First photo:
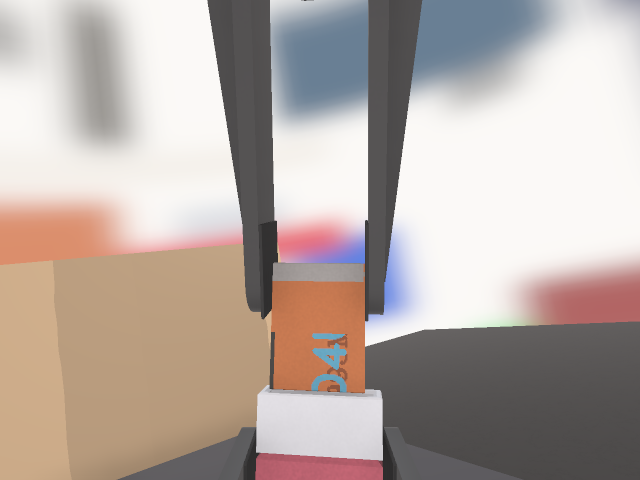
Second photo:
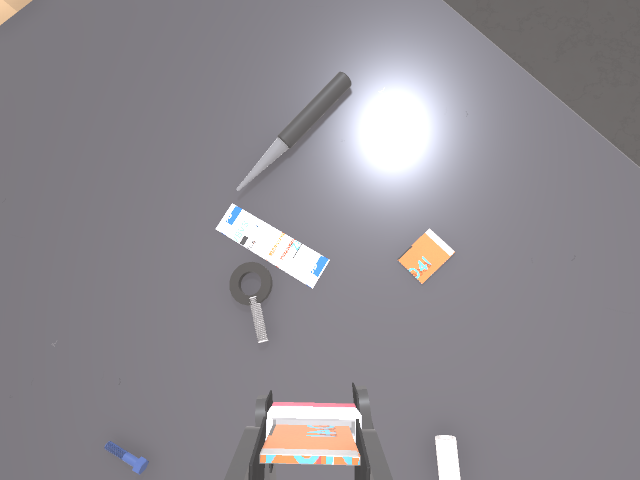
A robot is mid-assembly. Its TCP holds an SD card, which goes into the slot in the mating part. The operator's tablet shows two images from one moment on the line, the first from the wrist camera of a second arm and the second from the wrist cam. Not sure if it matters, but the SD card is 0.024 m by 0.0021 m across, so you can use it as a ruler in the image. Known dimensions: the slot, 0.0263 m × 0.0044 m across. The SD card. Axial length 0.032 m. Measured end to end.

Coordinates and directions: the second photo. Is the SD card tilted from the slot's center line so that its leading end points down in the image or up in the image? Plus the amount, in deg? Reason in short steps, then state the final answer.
Leading end at (310, 428)
30 mm back along its center line: (310, 457)
If it were straight, that would be at (310, 457)
The difference has a component of 0.1 px down in the image
At about 4.55 px/mm, that's 0.1 / 4.55 = 0.0 mm
Its tail end leans asin(0.0 / 30) = 0° that way
So: 0°
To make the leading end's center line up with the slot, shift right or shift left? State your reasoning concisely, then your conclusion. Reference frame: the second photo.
Leading end at (310, 428), slot at (313, 428)
Gap along the axis ≈ 0.2 mm
Pushed straight in, it lands at (310, 428)
Its miss has a component of 3.0 px left
Scale that way ≈ 3.15 px/mm
Offset = 3.0 / 3.15 = 1.0 mm
So: Right
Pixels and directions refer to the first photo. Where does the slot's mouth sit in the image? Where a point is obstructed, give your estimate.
(320, 391)
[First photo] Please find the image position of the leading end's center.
(317, 390)
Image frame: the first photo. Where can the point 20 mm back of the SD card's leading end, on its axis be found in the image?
(318, 309)
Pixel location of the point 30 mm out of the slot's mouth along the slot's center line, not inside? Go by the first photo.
(322, 271)
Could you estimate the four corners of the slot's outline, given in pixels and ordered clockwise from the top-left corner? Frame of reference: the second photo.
(272, 420), (355, 422), (355, 436), (272, 435)
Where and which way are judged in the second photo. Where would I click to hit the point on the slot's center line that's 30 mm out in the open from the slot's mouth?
(314, 456)
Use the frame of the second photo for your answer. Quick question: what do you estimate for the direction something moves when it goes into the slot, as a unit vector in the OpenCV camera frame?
[-0.02, 0.24, 0.97]
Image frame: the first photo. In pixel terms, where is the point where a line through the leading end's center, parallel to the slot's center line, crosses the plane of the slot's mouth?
(317, 391)
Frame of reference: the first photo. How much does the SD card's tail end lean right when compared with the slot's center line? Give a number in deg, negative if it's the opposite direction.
0
